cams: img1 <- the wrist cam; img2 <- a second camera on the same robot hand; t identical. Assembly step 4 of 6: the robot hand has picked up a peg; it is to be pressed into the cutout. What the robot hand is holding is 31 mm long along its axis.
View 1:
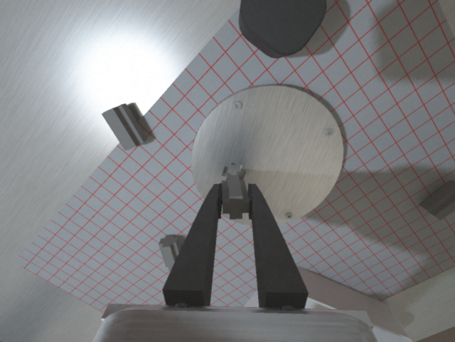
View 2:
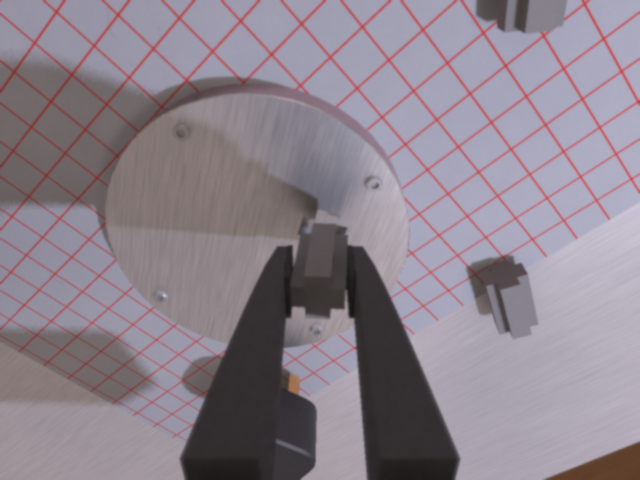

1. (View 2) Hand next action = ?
Swing the peg's rear end 3.6° right, pivoting on its leading end. Roll it 16.0° clockwise, as seen from its rear end. Move the peg 0.8 mm left and 3.2 mm away from the camera. Then push it straight in.
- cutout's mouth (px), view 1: [233, 173]
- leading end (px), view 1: [232, 185]
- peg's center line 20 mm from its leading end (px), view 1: [234, 199]
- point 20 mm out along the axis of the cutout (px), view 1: [234, 185]
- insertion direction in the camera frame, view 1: [0.02, -0.42, 0.91]
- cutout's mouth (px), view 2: [322, 231]
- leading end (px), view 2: [324, 243]
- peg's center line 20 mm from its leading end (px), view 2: [320, 277]
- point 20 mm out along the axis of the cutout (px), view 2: [321, 261]
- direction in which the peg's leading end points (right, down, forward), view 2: [0.08, -0.55, 0.83]
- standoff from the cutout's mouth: 13.2 mm
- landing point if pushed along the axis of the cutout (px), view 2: [324, 224]
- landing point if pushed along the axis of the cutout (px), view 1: [232, 177]
